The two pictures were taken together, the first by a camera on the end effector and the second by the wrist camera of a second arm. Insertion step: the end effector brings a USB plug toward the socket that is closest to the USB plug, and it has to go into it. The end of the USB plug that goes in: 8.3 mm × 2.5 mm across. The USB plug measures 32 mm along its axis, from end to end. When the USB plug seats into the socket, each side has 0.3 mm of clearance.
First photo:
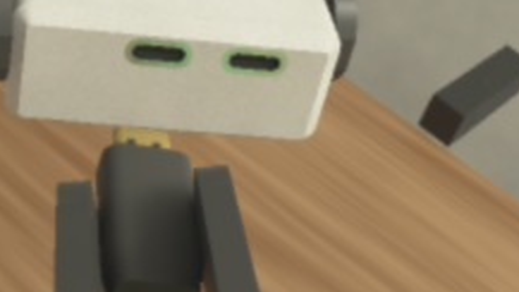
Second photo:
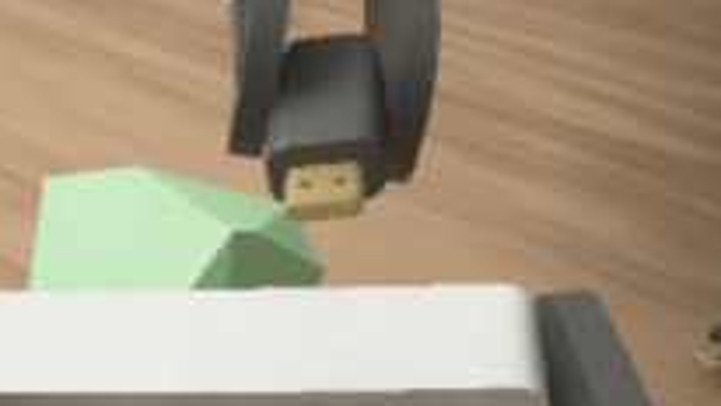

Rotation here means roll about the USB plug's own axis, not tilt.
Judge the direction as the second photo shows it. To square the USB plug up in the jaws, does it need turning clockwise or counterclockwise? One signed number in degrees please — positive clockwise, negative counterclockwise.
18
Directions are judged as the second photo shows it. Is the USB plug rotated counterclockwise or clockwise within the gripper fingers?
Counterclockwise
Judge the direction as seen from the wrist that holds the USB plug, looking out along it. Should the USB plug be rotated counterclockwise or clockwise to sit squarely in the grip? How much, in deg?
18° counterclockwise
